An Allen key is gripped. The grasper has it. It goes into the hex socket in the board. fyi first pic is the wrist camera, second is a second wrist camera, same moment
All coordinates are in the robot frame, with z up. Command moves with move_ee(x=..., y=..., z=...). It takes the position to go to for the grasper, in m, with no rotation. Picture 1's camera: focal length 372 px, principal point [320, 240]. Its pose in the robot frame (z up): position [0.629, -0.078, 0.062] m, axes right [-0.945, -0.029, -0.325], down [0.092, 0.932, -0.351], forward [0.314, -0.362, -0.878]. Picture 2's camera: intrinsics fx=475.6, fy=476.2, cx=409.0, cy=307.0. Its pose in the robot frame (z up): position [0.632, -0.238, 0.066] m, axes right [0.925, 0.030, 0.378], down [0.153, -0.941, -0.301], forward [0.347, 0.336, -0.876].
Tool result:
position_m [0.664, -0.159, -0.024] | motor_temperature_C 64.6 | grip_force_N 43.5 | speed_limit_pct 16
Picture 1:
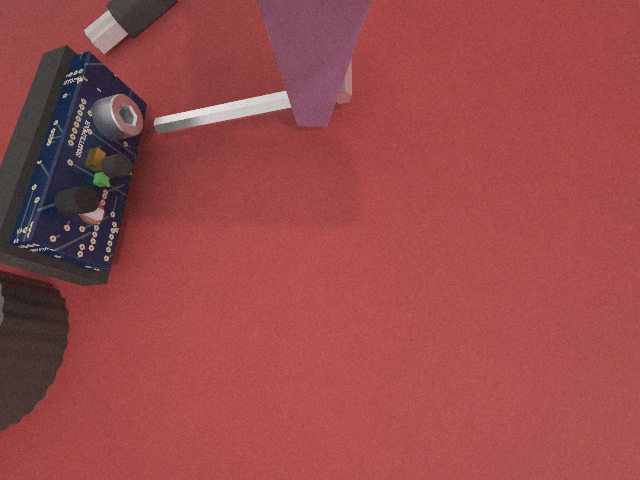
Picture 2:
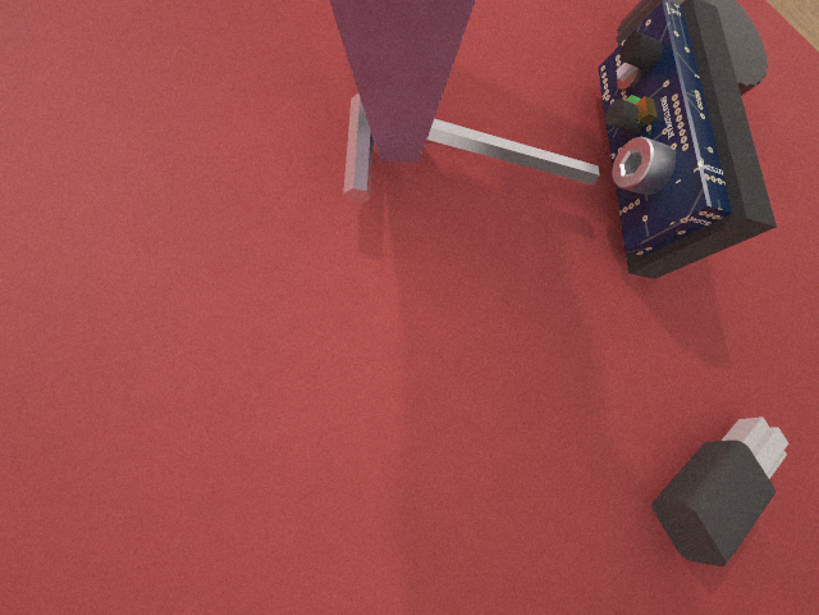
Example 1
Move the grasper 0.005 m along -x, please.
move_ee(x=0.659, y=-0.159, z=-0.024)

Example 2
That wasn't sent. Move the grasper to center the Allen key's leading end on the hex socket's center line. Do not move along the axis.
move_ee(x=0.664, y=-0.159, z=-0.016)
